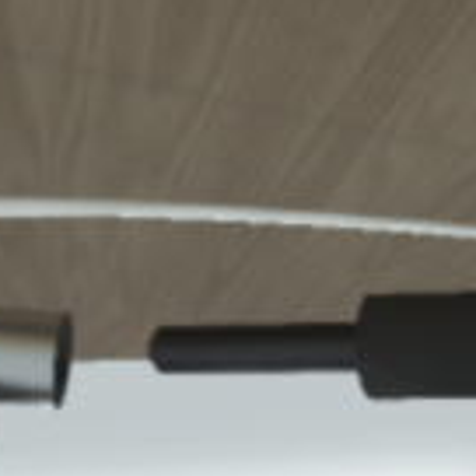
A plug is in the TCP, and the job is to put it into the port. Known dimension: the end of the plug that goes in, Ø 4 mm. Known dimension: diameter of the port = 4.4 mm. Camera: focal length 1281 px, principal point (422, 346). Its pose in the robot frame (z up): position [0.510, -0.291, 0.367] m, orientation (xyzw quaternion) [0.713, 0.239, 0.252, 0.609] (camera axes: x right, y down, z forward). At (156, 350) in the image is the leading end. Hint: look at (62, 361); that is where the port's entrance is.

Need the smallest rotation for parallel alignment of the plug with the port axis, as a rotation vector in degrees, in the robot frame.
[5, -1, -20]
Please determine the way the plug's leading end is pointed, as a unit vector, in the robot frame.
[-0.58, -0.81, -0.08]
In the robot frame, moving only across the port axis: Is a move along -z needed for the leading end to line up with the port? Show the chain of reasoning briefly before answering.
Move down in the image ≈ 1.6 mm, along [-0.06, -0.18, 0.98]
Move farther from the camera ≈ 2.8 mm, along [0.57, -0.81, -0.12]
z: 1.6 × 0.98 + 2.8 × -0.12 = 1.2 mm
So: No
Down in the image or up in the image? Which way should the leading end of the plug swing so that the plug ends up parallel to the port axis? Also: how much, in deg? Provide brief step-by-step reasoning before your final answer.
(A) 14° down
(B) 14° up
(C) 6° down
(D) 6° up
Leading end at (156, 350)
20 mm back along its center line: (395, 346)
If it were straight, that would be at (402, 374)
The difference has a component of 25.9 px up in the image
At about 12.6 px/mm, that's 25.9 / 12.6 = 2.1 mm
Its rear end leans asin(2.1 / 20) = 6° that way, so its leading end points down in the image
So: D
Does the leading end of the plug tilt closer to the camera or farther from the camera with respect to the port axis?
Farther
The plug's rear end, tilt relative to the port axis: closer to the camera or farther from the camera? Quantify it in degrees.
20° closer
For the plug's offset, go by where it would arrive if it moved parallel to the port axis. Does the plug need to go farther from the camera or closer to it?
Farther from the camera, by 2.8 mm.
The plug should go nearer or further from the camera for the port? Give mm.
Further, 2.8 mm.
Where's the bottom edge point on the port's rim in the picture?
(59, 387)
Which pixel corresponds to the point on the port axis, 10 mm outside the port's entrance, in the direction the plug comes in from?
(185, 373)
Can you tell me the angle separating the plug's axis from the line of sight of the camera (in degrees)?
64
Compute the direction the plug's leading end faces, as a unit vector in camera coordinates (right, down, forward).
[-0.97, 0.02, 0.24]
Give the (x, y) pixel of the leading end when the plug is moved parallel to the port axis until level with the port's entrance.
(58, 340)
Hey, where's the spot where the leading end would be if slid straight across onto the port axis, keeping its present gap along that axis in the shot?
(157, 370)
